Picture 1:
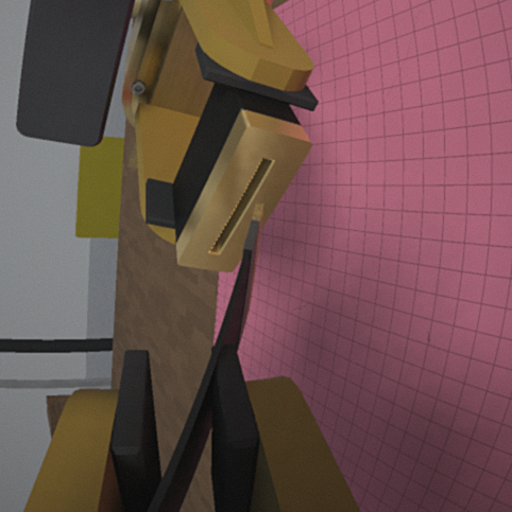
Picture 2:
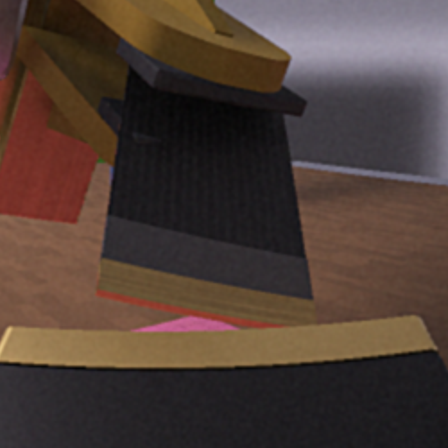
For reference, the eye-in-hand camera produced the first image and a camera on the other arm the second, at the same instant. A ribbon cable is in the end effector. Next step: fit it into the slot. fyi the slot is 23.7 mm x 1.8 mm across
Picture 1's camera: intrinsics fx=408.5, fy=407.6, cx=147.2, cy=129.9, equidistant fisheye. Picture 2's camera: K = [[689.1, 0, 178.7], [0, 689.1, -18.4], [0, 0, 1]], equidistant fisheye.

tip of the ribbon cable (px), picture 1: (252, 262)
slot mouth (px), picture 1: (239, 211)
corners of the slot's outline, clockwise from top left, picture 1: (263, 159), (273, 161), (218, 254), (210, 252)
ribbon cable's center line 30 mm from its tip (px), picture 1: (198, 435)
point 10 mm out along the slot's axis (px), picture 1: (249, 254)
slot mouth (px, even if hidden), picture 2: (214, 389)
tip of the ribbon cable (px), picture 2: (210, 316)
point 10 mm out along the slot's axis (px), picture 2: (213, 326)
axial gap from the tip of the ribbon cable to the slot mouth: 12 mm
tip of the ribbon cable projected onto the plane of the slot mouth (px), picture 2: (211, 389)
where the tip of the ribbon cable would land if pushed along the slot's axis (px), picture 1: (240, 210)
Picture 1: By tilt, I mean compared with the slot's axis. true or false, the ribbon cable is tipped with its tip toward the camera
false
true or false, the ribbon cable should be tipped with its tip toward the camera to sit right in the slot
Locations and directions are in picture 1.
true
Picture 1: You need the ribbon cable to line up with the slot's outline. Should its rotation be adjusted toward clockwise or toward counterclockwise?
It should be adjusted toward clockwise.
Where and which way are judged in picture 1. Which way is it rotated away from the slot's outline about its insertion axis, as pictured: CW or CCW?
CCW
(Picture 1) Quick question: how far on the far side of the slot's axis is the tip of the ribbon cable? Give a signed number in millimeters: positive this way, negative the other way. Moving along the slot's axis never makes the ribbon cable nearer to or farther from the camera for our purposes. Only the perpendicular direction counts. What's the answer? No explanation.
0
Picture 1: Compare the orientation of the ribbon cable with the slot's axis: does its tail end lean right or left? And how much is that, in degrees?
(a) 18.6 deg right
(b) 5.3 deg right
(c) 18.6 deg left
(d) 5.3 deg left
c
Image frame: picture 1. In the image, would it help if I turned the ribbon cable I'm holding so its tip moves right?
No
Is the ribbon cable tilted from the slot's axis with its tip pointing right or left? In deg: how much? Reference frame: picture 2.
left, 0.2 deg
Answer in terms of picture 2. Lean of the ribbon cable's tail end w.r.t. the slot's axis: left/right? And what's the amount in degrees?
right, 0.2 deg
